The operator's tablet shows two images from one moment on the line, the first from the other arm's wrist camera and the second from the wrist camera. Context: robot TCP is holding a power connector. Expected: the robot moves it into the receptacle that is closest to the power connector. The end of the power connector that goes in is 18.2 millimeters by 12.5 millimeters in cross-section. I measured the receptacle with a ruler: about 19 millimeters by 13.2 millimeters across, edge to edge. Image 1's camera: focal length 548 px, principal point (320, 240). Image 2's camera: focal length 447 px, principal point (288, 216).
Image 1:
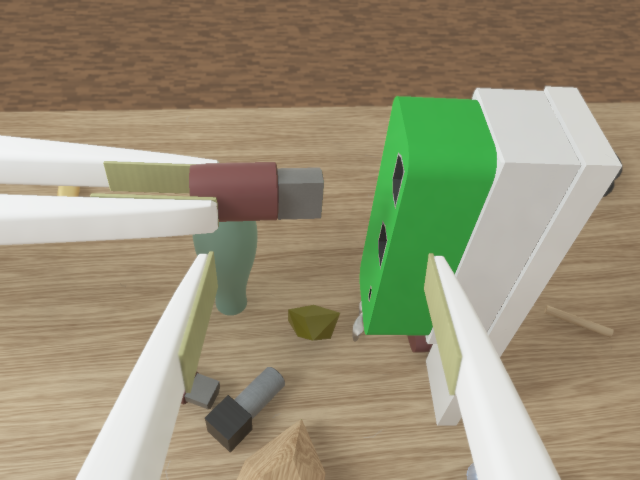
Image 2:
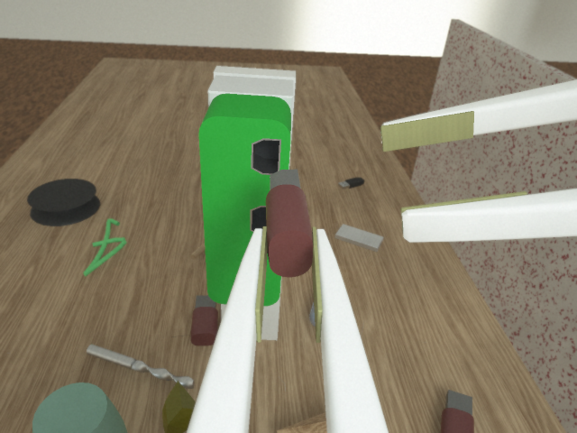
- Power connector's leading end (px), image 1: (321, 190)
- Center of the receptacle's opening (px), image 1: (397, 178)
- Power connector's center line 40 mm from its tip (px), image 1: (216, 192)
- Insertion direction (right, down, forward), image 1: [1.00, 0.02, 0.07]
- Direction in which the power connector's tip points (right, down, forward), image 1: [0.99, -0.03, 0.12]
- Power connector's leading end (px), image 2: (283, 186)
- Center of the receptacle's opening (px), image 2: (265, 157)
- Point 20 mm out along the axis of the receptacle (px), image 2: (263, 175)
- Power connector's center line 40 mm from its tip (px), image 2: (289, 239)
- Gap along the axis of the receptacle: 32 mm
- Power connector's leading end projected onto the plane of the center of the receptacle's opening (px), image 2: (284, 156)
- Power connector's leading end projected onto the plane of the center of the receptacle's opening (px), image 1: (401, 192)
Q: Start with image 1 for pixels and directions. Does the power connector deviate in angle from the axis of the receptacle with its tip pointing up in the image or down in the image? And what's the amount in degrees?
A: Up, 3°
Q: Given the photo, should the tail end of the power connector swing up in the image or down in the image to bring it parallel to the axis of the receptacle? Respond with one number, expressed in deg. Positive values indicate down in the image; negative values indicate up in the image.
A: -3
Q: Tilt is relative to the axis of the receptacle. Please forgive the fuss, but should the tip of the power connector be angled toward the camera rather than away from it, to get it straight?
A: Yes
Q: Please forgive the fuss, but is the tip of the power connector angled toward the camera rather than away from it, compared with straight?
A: No
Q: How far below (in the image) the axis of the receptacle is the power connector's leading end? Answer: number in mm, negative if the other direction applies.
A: +6
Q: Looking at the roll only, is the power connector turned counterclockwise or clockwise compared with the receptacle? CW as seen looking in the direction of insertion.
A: Counterclockwise
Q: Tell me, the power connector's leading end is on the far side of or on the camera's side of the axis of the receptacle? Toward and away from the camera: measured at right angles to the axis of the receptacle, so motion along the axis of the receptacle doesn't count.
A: Camera's side
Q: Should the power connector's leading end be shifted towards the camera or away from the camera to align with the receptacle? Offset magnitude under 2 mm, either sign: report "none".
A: Away
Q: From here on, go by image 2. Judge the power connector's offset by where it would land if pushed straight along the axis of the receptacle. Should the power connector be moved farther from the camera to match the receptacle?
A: Yes
